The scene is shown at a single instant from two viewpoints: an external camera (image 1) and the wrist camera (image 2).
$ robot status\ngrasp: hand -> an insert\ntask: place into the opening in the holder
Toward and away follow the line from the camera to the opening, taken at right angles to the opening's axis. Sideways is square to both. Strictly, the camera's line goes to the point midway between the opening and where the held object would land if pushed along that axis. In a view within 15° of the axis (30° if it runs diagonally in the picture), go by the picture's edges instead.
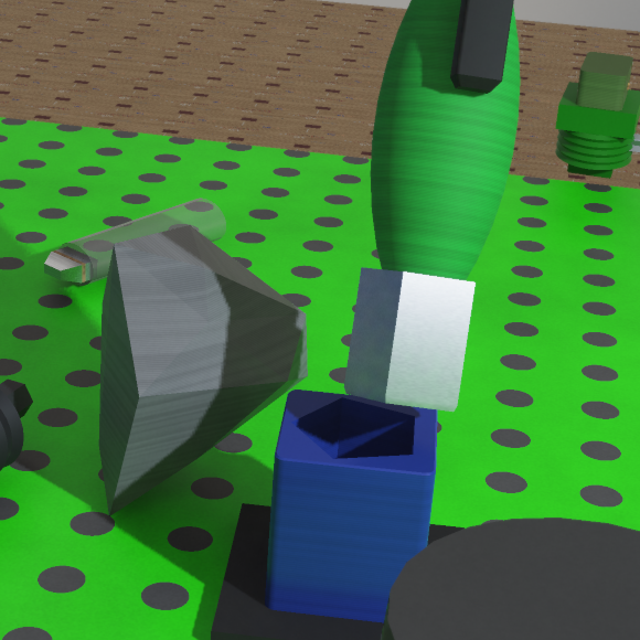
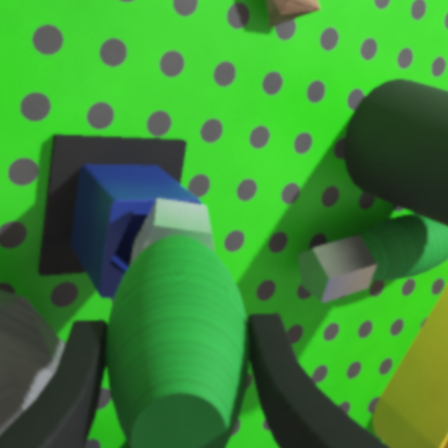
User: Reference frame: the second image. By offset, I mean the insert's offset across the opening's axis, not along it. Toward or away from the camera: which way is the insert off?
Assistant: Toward the camera
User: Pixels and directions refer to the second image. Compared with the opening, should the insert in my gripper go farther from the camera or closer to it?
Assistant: It should go farther from the camera.
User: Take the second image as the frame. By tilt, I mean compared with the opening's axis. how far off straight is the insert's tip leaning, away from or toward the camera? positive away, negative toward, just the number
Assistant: +19.6°
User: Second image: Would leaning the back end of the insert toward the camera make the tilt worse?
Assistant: Yes
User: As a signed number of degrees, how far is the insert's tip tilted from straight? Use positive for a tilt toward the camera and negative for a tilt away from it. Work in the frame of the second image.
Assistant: -19.6°
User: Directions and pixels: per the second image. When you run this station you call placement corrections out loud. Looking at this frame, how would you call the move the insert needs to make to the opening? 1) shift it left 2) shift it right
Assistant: 1
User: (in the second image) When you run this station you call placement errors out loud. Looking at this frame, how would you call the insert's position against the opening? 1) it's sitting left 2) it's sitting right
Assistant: 2
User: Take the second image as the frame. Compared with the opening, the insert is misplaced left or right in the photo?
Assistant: Right
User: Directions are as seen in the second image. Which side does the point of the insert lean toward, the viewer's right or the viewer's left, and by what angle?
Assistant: The viewer's right, 14.3°
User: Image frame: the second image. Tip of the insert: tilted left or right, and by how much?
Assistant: Right by 14.3°
